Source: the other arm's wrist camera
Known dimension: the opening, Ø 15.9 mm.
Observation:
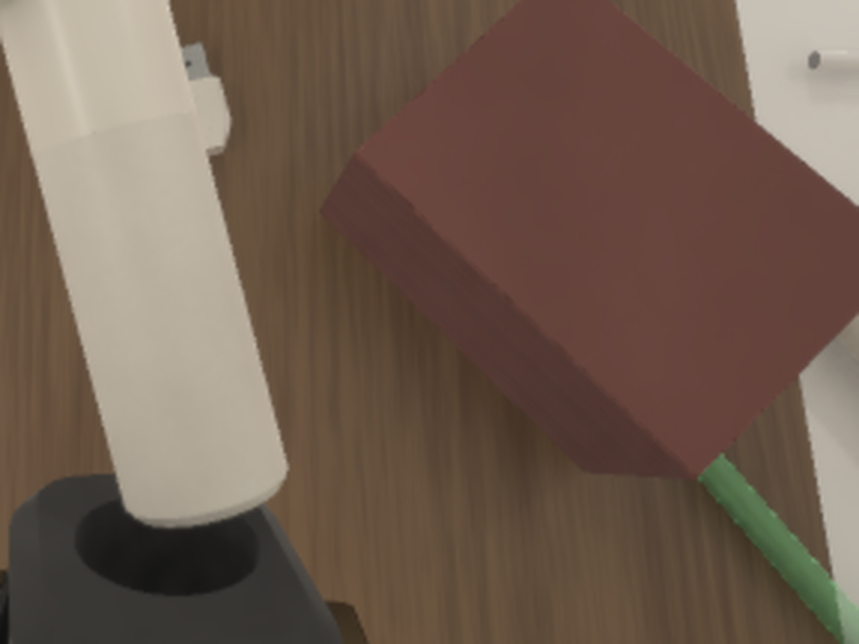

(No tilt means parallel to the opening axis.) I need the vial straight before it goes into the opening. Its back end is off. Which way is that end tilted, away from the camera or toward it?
Away from the camera.
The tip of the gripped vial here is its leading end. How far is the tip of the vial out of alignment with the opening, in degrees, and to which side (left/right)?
18 degrees, right
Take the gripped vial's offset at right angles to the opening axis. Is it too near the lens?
No
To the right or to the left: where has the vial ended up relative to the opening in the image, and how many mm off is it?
To the right, 3 mm
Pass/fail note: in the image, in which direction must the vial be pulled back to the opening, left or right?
Left
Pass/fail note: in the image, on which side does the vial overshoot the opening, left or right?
Right
